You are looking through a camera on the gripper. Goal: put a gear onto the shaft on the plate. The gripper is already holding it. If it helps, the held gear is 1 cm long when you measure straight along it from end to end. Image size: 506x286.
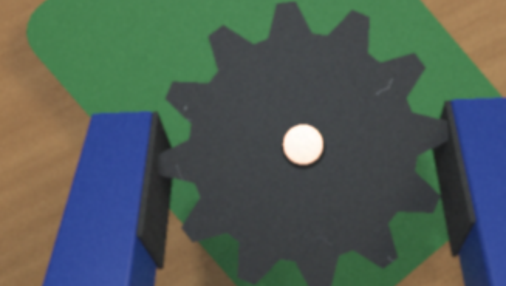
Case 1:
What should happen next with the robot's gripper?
It's lined up and straight, so push it straight on.
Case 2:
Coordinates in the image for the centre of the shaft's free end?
[303, 144]
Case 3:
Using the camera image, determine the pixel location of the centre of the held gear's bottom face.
[303, 144]
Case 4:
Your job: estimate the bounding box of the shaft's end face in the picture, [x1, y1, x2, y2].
[284, 125, 321, 163]
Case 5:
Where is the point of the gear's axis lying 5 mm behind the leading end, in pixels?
[303, 145]
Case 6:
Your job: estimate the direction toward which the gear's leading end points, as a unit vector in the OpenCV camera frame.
[-0.02, -0.02, 1.00]
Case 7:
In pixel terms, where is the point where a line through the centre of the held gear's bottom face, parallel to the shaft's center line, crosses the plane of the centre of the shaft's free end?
[303, 144]
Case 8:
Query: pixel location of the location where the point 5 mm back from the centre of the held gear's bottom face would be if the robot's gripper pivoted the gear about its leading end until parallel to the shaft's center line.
[303, 145]
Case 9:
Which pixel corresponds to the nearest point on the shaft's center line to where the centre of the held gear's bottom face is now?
[303, 144]
